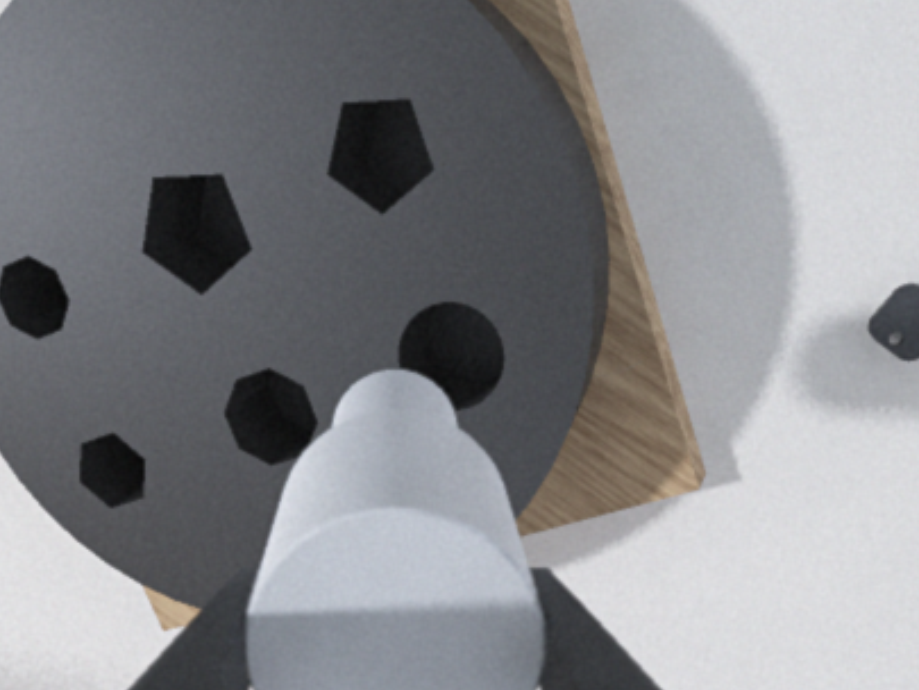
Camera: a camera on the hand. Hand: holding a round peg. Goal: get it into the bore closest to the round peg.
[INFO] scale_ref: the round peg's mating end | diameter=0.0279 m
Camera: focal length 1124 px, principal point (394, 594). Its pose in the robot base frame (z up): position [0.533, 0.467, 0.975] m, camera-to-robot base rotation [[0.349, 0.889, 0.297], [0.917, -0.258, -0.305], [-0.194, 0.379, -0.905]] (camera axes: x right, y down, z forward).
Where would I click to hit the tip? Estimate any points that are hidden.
(394, 429)
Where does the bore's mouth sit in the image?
(450, 357)
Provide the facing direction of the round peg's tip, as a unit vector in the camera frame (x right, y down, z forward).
[0.00, -0.39, 0.92]
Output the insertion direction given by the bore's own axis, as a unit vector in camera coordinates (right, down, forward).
[0.26, -0.40, 0.88]
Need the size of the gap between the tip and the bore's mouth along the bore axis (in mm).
57.1 mm
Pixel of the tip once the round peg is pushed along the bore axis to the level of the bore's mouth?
(449, 373)
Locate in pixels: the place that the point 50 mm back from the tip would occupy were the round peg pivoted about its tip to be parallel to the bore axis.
(325, 500)
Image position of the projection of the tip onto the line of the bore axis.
(395, 410)
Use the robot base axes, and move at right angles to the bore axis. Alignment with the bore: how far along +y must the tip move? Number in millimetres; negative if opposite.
1.8
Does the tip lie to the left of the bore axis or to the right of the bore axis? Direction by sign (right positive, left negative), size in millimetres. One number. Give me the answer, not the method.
-0.2
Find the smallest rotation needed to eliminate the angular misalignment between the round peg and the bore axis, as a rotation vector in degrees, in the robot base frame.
[15, -4, 0]
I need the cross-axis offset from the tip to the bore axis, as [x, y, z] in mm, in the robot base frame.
[-4.0, 1.8, 0.1]
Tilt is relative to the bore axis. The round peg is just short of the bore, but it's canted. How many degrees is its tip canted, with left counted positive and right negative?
+15°
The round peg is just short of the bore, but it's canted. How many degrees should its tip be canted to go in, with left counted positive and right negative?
-15°
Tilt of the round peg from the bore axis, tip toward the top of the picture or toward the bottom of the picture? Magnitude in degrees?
Down, 1°
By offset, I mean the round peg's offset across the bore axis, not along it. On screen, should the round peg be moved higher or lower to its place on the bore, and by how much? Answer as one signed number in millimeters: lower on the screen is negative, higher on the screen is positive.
+4.3 mm
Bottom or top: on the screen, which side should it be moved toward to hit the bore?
top
